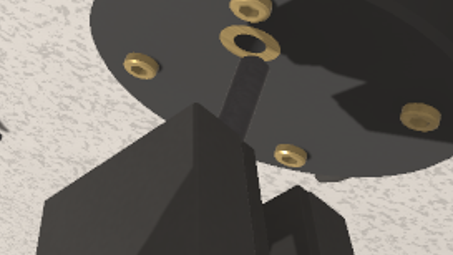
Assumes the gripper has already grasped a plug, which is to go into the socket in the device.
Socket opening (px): (249, 43)
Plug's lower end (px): (255, 61)
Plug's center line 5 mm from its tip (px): (243, 94)
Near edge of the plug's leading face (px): (257, 56)
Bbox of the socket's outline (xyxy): [233, 33, 266, 53]
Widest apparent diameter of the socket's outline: 34 px
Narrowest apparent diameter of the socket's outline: 17 px
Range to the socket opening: 11.9 cm
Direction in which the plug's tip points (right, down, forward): [0.35, -0.82, 0.46]
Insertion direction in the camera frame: [0.32, -0.84, 0.44]
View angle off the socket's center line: 60°
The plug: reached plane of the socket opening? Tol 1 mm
No
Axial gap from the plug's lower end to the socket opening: 3.3 mm
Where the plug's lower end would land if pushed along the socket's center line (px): (262, 40)
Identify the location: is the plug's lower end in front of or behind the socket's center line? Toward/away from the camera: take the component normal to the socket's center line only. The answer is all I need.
In front
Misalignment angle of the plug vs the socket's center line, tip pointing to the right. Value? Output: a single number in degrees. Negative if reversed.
2
